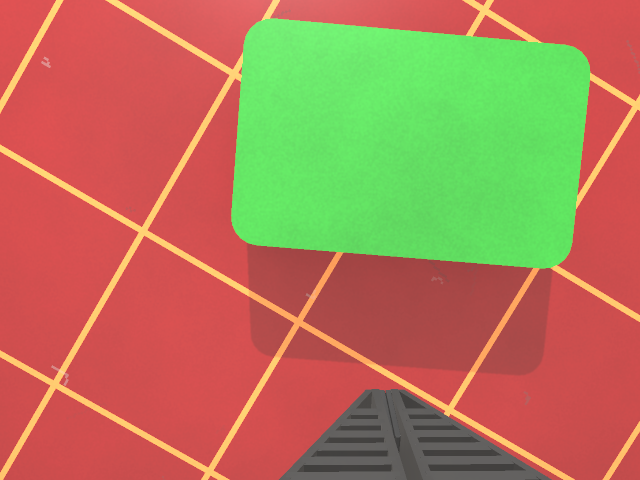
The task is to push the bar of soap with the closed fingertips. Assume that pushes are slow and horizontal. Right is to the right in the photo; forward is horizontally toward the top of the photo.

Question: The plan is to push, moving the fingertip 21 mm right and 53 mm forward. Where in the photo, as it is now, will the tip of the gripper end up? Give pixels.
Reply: [467, 195]

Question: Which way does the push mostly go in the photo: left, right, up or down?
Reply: up

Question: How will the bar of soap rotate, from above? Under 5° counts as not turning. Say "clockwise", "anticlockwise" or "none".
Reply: anticlockwise

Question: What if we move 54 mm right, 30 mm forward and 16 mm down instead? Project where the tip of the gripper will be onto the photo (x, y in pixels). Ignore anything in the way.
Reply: [562, 279]
